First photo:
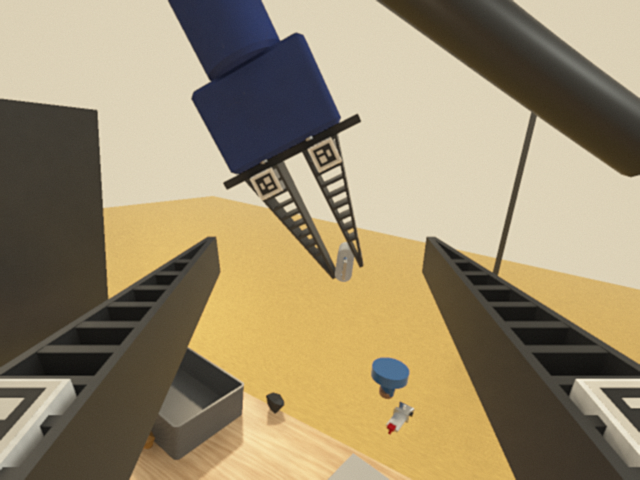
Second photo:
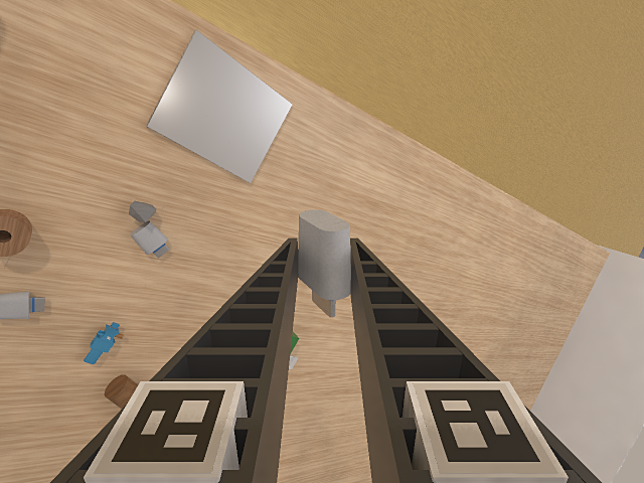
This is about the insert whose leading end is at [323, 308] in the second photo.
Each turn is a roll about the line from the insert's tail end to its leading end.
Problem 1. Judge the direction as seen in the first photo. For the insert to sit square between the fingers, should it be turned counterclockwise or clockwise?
counterclockwise
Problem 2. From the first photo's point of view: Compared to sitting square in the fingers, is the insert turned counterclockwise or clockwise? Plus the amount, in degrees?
32° clockwise
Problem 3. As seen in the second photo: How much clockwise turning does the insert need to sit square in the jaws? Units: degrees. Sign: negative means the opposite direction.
32
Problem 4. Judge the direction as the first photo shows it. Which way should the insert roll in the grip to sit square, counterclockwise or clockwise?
counterclockwise
